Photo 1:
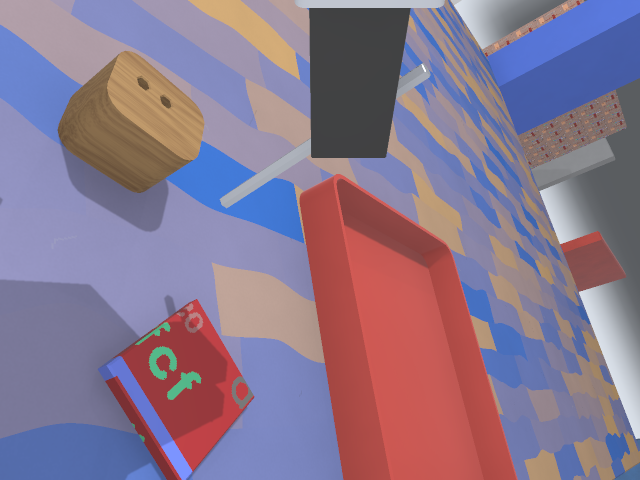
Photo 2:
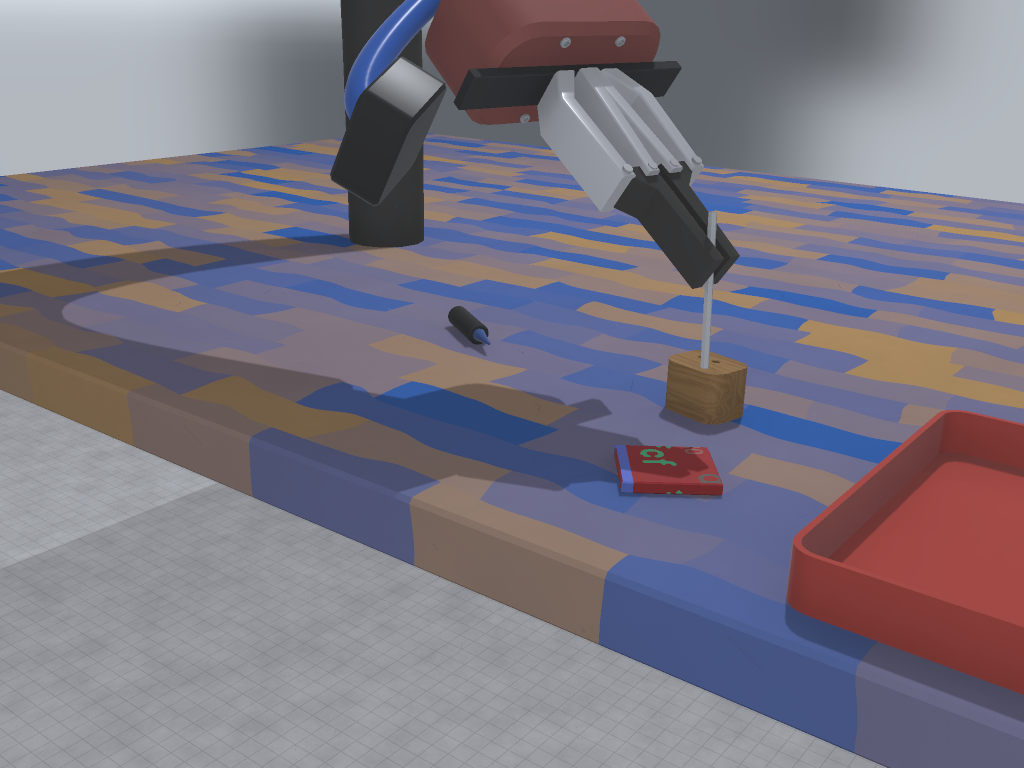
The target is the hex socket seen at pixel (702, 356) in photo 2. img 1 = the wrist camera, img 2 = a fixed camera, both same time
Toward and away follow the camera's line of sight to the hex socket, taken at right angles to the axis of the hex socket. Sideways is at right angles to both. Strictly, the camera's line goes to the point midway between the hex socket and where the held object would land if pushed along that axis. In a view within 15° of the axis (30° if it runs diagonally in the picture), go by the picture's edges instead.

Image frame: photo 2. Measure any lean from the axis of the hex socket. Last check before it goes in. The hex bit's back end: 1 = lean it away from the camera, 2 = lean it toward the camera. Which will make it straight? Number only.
2

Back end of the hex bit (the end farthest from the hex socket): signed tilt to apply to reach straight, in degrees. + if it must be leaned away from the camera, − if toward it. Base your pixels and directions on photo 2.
-3°

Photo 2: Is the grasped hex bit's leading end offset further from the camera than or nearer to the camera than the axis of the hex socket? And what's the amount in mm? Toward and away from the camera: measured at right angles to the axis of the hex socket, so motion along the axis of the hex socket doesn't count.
Nearer, 43.3 mm

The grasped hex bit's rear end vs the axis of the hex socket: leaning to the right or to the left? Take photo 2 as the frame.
Left
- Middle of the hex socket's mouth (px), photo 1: (144, 83)
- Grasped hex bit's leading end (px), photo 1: (224, 202)
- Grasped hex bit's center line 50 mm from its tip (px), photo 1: (361, 112)
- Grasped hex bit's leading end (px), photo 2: (704, 367)
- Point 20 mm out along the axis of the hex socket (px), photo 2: (705, 316)
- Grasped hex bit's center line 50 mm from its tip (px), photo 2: (710, 255)
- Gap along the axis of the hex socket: 8.6 mm
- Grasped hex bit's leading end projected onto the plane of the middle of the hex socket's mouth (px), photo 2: (703, 386)
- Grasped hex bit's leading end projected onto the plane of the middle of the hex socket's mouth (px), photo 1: (203, 214)
